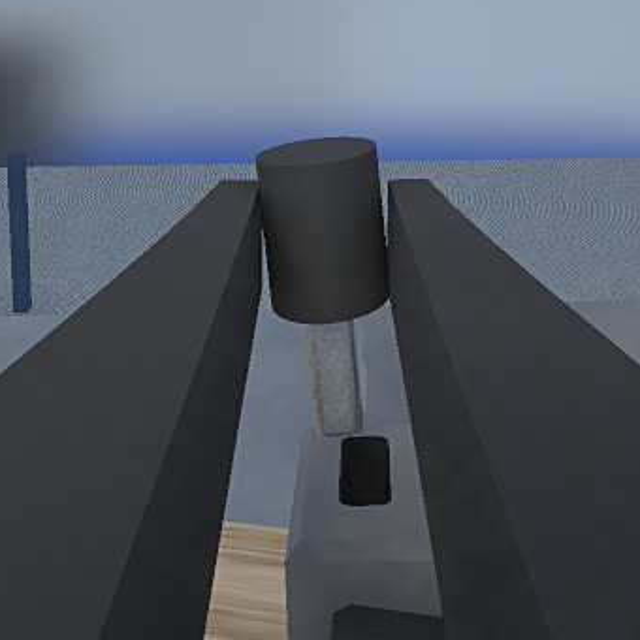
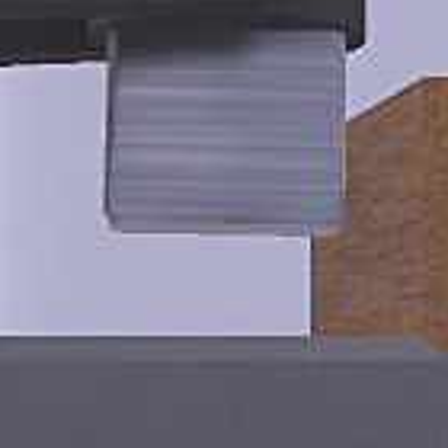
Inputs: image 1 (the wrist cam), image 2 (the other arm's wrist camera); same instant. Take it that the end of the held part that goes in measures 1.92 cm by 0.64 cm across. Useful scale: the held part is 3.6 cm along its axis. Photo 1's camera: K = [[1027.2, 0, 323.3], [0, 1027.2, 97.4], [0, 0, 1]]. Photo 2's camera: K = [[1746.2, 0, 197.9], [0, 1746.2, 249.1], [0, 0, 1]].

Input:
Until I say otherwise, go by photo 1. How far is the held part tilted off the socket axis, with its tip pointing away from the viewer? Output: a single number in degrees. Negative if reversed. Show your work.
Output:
If it were straight, the held part would be seen about 66° from end-on
It's seen about 67° from end-on
Its back end leans 67 - 66 = 1° away from the viewer, so its tip points toward the viewer
Answer: -1
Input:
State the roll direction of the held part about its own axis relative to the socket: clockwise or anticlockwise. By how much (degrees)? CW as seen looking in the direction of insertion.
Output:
Clockwise, 1°
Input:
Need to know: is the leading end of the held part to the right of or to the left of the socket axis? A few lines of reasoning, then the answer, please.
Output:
Tip at (342, 407), socket at (364, 468)
Gap along the axis ≈ 8.9 mm
Pushed straight in, it lands at (345, 469)
Its miss has a component of 19.9 px to the left
Scale that way ≈ 7.23 px/mm
Offset = 19.9 / 7.23 = 2.8 mm
Answer: Left
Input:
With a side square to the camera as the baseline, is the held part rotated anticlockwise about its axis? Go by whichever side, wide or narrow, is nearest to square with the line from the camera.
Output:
No
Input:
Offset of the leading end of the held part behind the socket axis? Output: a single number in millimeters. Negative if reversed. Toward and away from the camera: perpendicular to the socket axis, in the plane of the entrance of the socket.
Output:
0.0
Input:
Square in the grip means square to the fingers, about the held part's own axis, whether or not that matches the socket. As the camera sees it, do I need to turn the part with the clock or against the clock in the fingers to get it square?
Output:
against
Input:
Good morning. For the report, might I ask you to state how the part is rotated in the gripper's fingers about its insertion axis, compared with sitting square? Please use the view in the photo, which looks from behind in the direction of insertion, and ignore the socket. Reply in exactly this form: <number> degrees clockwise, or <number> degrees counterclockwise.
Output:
3 degrees clockwise
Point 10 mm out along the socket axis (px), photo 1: (362, 399)
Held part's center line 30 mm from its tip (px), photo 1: (320, 193)
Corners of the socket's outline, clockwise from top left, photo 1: (341, 436), (388, 435), (391, 505), (337, 506)
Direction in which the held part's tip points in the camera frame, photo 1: [0.10, 0.99, 0.10]
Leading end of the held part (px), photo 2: (223, 229)
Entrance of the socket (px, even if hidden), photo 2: (224, 340)
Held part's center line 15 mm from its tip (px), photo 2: (226, 47)
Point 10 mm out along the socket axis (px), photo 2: (224, 212)
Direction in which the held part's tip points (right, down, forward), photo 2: [-0.02, 0.99, -0.14]
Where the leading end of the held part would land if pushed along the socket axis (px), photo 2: (223, 340)
